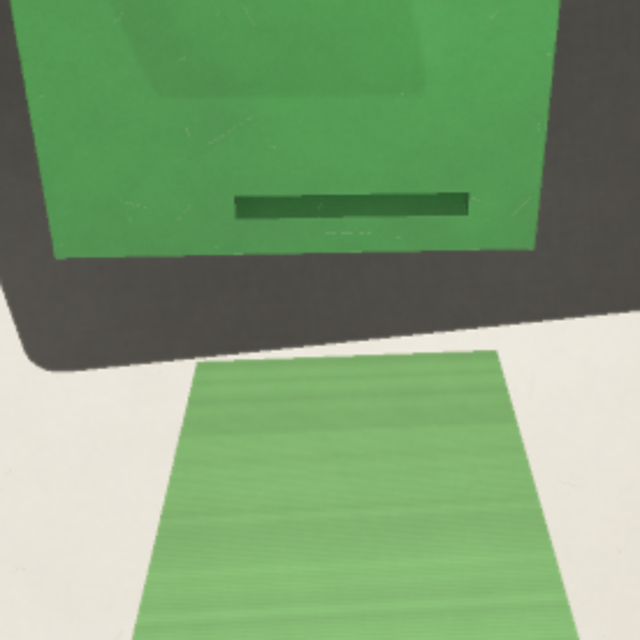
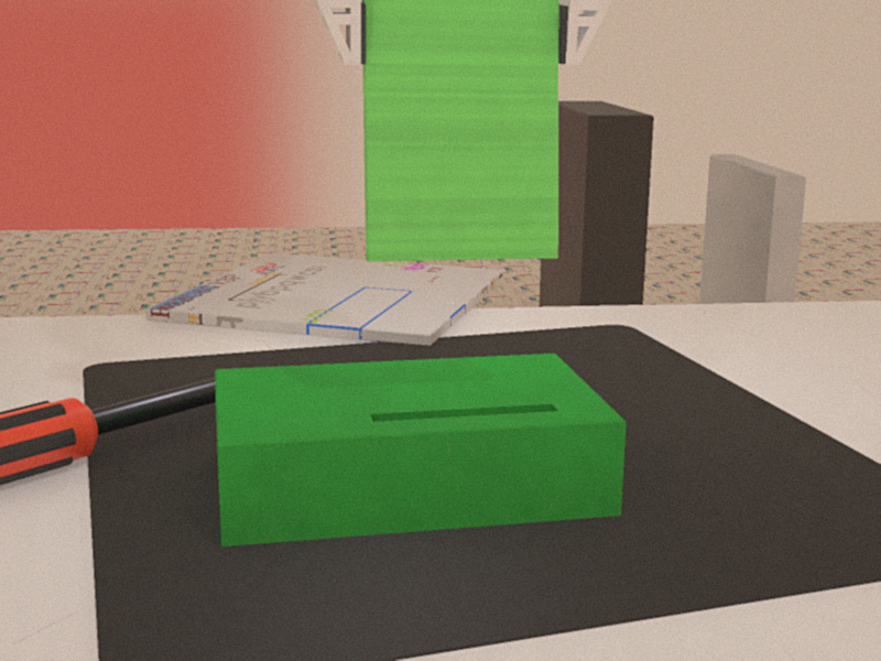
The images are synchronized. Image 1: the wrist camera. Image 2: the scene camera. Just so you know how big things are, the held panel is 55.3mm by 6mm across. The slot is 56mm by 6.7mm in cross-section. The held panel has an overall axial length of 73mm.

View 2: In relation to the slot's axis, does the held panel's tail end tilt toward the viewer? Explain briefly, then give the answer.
If it were straight, the held panel would be seen about 78° from end-on
It's seen about 87° from end-on
Its tail end leans 87 - 78 = 9° away from the viewer, so its leading end points toward the viewer
So: no

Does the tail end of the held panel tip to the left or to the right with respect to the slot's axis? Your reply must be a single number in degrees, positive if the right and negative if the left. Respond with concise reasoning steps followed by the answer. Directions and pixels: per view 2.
Leading end at [462, 259]
50 mm back along its center line: [461, 82]
If it were straight, that would be at [465, 81]
The difference has a component of 4.1 px to the left
At about 3.58 px/mm, that's 4.1 / 3.58 = 1.1 mm
Its tail end leans asin(1.1 / 50) = 1° that way, so its leading end points to the right
So: -1

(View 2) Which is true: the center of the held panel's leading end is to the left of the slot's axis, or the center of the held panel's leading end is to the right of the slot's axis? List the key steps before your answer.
Leading end at [462, 259], slot at [464, 412]
Gap along the axis ≈ 46.5 mm
Pushed straight in, it lands at [460, 412]
Its miss has a component of 4.7 px to the left
Scale that way ≈ 3.36 px/mm
Offset = 4.7 / 3.36 = 1.4 mm
So: left
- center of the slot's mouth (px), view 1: [352, 205]
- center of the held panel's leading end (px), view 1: [348, 368]
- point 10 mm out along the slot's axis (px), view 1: [353, 234]
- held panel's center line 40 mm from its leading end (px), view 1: [353, 579]
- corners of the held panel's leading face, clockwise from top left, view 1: [196, 360], [496, 349], [495, 376], [198, 388]
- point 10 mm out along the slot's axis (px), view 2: [465, 380]
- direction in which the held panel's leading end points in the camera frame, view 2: [0.01, 0.99, 0.11]
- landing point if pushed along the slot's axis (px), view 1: [346, 204]
